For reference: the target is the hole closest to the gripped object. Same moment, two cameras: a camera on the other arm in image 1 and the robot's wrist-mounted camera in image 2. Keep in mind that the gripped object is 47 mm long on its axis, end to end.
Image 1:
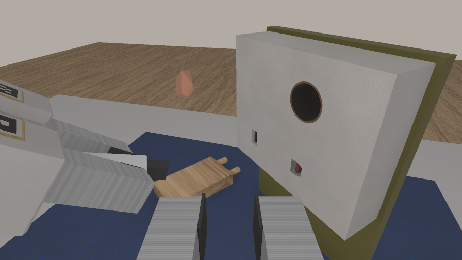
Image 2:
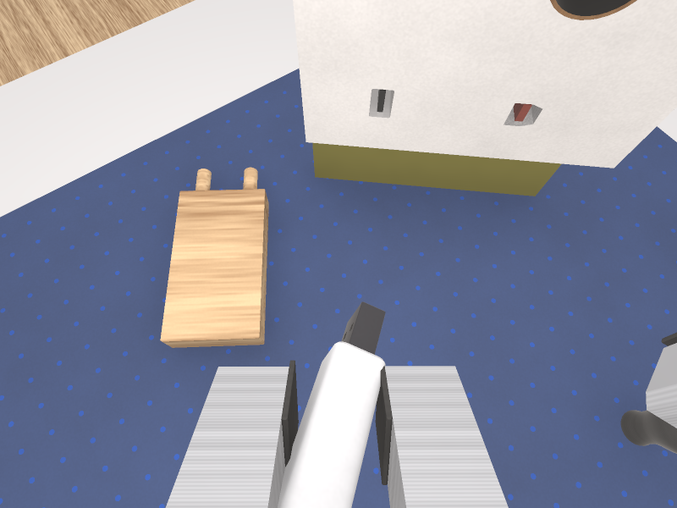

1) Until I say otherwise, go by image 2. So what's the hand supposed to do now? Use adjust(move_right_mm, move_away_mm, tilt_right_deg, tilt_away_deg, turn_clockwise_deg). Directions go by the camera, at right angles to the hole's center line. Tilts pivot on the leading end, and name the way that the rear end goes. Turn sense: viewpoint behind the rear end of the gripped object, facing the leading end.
adjust(0.0, -2.0, 10, 19, -14)
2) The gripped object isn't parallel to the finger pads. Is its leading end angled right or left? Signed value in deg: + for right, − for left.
16
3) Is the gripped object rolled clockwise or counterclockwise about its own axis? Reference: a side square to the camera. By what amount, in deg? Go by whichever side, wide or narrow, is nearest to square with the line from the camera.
clockwise, 12 degrees
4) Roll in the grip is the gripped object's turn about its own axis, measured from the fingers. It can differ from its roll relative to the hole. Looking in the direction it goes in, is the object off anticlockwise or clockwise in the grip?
clockwise
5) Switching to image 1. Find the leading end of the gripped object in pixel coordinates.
(166, 170)
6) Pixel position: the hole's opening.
(254, 137)
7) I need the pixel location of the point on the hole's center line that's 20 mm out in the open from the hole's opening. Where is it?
(228, 146)
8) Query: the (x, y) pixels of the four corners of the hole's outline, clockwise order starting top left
(251, 128), (257, 132), (256, 146), (251, 142)
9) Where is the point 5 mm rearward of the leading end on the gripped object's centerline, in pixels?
(157, 169)
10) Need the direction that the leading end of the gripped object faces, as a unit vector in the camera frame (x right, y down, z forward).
[0.91, 0.10, 0.41]
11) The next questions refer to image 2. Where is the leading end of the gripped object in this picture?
(366, 316)
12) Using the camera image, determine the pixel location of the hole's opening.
(381, 103)
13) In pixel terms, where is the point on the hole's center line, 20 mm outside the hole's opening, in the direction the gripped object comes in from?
(376, 164)
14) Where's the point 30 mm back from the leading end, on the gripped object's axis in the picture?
(325, 453)
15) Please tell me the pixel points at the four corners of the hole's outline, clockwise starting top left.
(371, 88), (394, 90), (389, 118), (368, 116)
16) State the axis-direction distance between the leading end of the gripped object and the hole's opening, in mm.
59.5 mm
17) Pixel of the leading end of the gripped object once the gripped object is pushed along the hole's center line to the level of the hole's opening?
(380, 109)
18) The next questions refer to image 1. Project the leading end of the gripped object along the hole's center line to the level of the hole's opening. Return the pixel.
(254, 140)
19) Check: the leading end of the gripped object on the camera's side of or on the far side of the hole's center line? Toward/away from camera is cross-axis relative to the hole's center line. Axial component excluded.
far side
